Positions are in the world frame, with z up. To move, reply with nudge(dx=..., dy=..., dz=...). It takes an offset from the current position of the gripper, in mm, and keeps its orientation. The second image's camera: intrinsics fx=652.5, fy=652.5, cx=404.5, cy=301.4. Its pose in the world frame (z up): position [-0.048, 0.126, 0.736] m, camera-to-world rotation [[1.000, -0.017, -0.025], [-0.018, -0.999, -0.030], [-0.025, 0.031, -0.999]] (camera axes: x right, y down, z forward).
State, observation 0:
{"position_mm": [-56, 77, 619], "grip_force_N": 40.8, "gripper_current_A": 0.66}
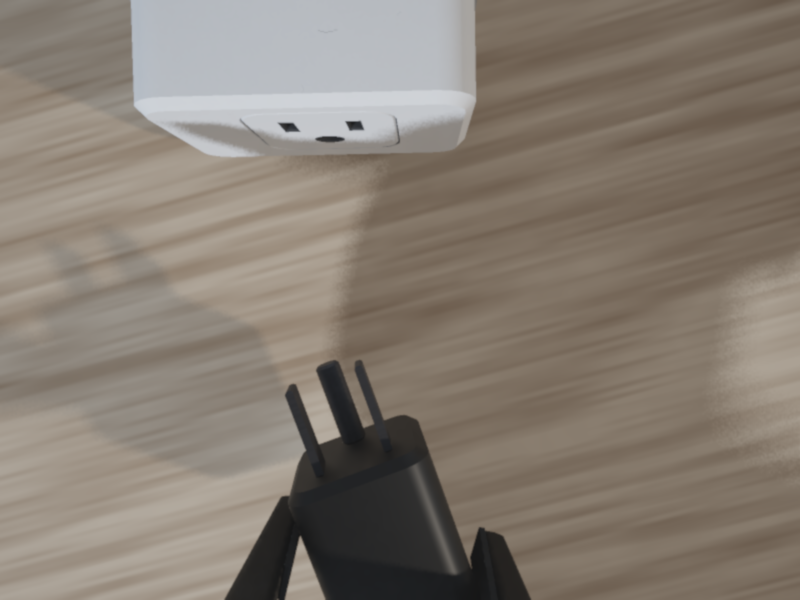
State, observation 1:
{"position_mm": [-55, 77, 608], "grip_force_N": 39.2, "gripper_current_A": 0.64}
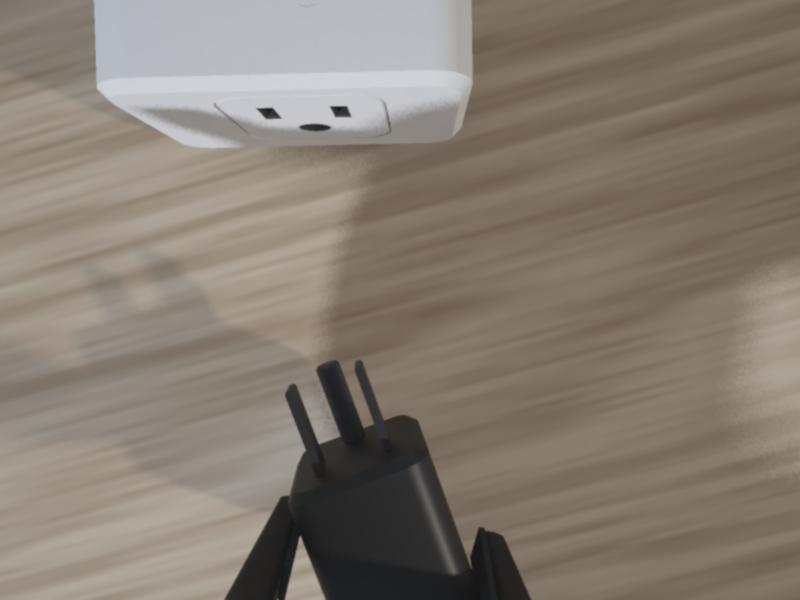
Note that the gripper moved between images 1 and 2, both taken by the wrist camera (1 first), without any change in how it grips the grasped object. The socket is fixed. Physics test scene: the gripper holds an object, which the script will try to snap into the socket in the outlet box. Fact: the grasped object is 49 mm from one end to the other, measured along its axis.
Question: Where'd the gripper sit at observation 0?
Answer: [-56, 77, 619]
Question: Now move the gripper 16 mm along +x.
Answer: nudge(dx=16, dy=0, dz=0)
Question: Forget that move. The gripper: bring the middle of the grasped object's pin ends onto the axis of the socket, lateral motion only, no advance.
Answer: nudge(dx=-2, dy=0, dz=-1)
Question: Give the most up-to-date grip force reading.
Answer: 39.2 N
